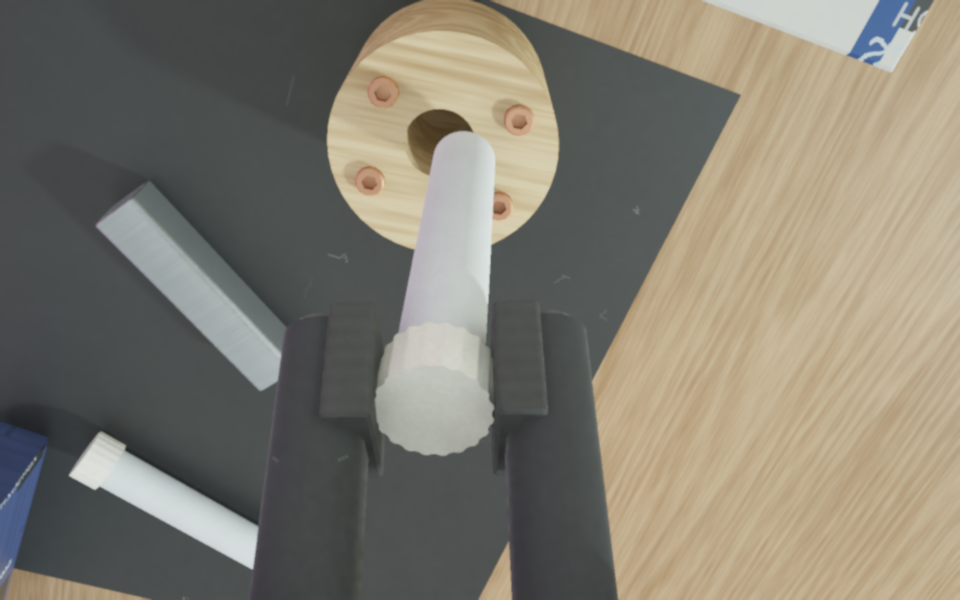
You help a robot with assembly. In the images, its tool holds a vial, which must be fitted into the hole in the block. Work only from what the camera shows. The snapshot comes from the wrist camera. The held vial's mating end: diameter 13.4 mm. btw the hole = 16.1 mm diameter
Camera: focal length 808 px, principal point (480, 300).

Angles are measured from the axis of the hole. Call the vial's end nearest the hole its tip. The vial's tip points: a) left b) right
b

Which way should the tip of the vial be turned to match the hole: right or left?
Left

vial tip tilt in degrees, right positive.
1.6

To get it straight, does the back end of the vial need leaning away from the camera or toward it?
Toward the camera

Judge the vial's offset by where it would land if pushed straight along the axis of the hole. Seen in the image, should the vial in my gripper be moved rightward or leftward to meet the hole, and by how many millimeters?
Leftward, 5.7 mm
